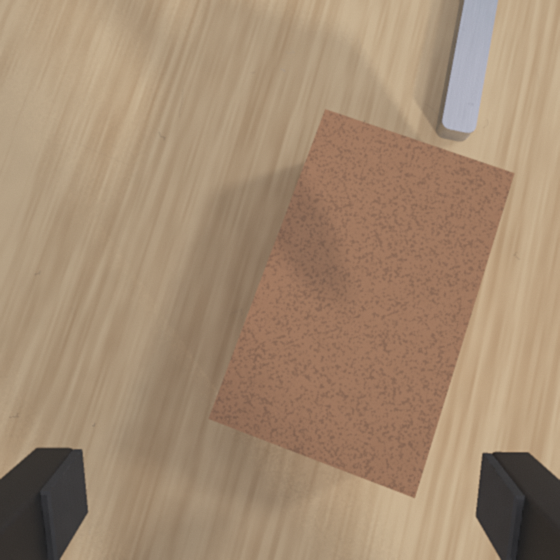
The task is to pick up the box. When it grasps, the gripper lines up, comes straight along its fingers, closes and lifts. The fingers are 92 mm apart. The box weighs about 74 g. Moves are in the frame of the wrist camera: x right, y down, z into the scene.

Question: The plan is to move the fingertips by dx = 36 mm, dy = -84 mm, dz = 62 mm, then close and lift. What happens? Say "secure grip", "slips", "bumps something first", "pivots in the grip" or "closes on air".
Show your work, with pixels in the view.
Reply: Open fingertips: (253, 182) and (501, 183)
Their height above the table: 23 mm
Way in: clear.
The fingers overlap it by 22 mm from their tips.
Width at the pads: 72 mm
Once gripped, the pads press on it about 10° from head-on.
Weight: about 74 g
Center of mass: (356, 297)
The pads can hold that.
Answer: secure grip

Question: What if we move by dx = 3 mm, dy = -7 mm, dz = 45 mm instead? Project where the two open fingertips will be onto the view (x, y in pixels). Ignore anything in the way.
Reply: (153, 400) and (427, 402)
